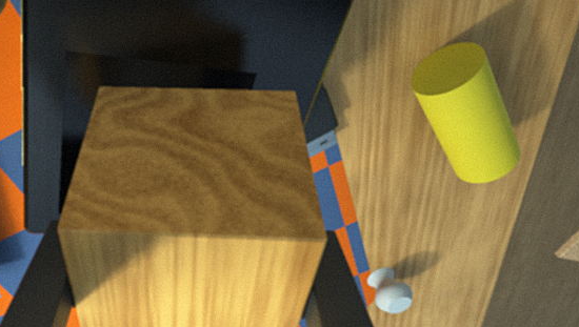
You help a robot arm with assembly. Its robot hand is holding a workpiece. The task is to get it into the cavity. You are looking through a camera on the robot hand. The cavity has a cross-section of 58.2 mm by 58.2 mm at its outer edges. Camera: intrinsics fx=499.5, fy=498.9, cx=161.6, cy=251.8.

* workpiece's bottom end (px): (193, 166)
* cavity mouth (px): (150, 148)
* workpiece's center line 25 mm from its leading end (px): (190, 221)
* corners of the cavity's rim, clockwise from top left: (65, 50), (257, 73), (212, 221), (58, 213)
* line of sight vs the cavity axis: 31°
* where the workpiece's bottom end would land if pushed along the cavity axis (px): (184, 141)
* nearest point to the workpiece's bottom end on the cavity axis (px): (156, 174)
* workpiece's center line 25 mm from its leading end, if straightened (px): (210, 215)

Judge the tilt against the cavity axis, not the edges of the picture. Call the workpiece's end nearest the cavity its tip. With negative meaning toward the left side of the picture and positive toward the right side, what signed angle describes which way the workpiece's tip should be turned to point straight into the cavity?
-13°

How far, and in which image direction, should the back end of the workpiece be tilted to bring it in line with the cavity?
13° to the right

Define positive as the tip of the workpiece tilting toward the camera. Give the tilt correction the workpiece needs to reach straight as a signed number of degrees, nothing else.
-2

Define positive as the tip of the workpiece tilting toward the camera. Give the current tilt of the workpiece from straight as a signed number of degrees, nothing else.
2

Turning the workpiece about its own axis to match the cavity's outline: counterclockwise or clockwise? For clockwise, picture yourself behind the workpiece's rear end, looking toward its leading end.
clockwise

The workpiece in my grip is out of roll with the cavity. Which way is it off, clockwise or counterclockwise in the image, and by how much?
Counterclockwise, by 11°.
